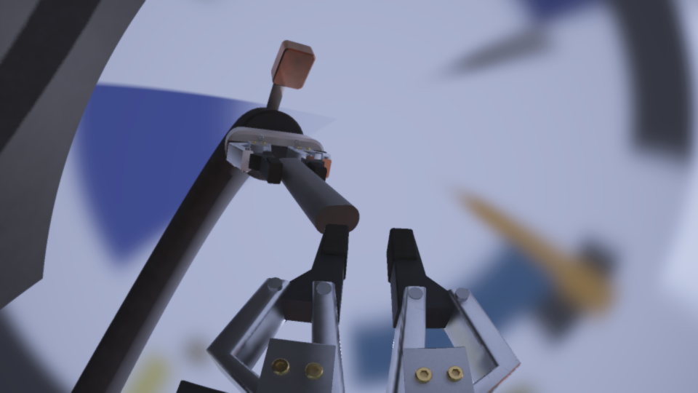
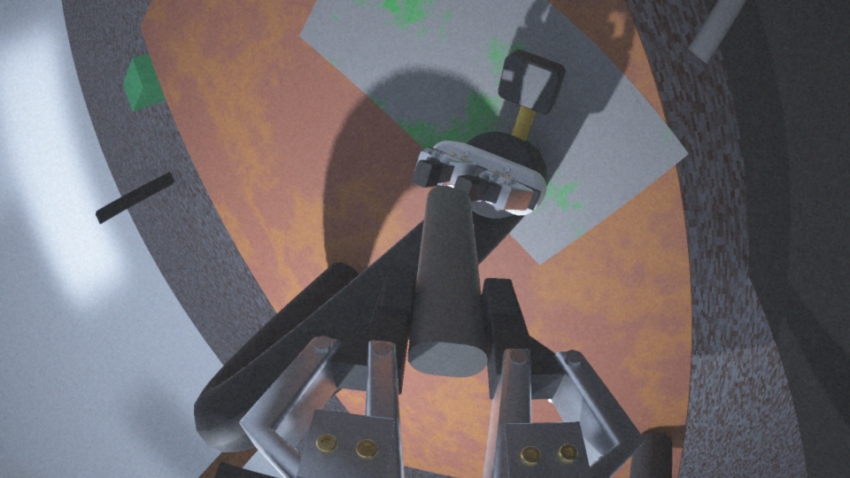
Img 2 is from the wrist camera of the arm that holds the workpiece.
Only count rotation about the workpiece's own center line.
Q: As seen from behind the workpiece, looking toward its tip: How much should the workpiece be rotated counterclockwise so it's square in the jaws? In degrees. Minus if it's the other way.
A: 5

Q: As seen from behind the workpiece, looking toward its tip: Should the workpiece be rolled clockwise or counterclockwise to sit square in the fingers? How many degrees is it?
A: Counterclockwise, 5°

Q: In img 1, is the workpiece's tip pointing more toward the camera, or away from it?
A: Toward

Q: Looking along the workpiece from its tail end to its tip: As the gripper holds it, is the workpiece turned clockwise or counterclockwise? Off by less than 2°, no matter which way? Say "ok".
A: Clockwise

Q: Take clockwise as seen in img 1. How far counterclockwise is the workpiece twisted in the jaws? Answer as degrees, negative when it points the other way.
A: 5
